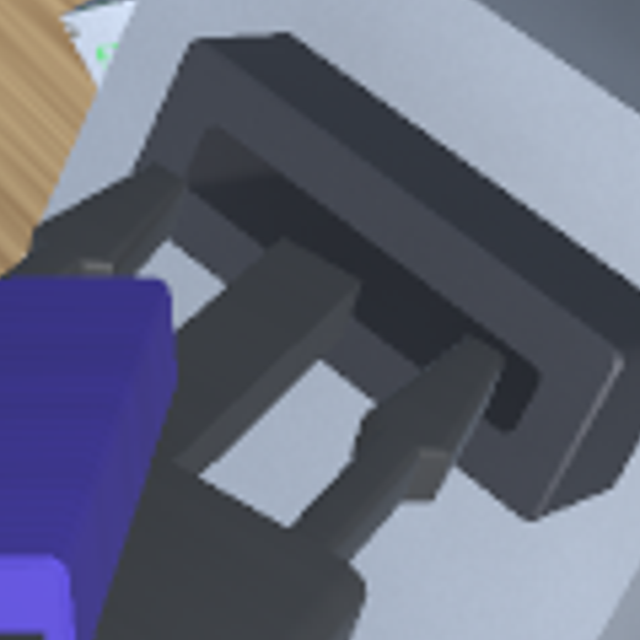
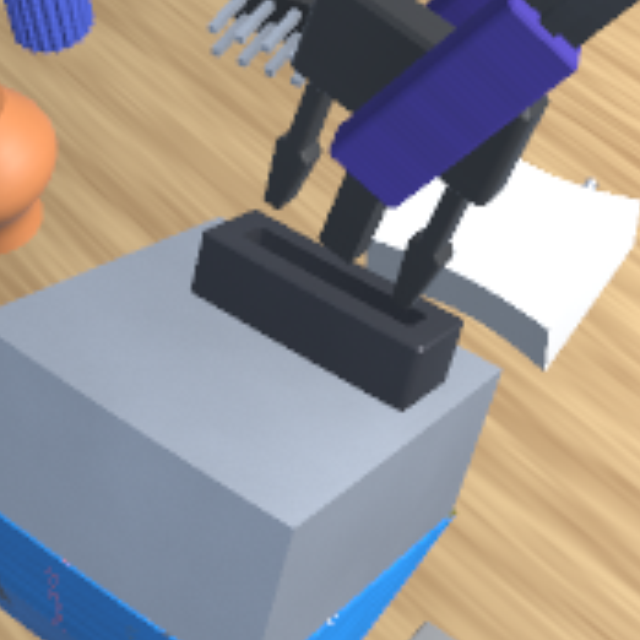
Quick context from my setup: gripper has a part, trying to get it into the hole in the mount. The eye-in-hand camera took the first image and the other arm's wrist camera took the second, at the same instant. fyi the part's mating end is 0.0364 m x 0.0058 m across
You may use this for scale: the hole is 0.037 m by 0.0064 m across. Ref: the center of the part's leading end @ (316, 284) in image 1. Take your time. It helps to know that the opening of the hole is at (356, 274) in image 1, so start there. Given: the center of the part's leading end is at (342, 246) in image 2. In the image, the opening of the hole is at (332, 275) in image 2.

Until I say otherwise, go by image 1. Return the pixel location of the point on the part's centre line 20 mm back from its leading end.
(183, 406)
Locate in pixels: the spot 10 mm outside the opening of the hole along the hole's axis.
(282, 291)
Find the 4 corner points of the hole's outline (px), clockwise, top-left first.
(210, 119), (545, 373), (509, 439), (180, 183)
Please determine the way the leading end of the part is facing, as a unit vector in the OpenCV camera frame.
[0.38, -0.42, 0.82]
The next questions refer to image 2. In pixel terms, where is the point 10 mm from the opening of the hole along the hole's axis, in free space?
(345, 226)
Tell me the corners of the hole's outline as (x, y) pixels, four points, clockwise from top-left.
(240, 234), (260, 226), (428, 316), (410, 327)
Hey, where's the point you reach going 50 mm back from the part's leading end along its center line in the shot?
(437, 31)
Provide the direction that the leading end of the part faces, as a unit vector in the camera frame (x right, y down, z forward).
[-0.34, 0.72, 0.60]
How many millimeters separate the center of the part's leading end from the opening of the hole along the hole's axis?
5.9 mm
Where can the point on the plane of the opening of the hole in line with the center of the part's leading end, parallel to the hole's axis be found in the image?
(334, 275)
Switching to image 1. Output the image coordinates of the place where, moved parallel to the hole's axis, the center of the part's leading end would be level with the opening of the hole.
(359, 275)
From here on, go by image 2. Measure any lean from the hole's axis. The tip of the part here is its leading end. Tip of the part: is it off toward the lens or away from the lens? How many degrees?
Away from the lens, 18°
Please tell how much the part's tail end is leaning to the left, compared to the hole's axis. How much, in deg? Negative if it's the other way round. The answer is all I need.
-6
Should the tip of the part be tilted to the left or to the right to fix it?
The tip should be tilted to the right.
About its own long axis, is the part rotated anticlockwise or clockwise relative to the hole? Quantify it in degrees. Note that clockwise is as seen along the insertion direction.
Anticlockwise, 1 degree
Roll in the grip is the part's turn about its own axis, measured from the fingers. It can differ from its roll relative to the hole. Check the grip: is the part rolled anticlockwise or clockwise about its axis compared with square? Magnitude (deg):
Clockwise, 22 degrees
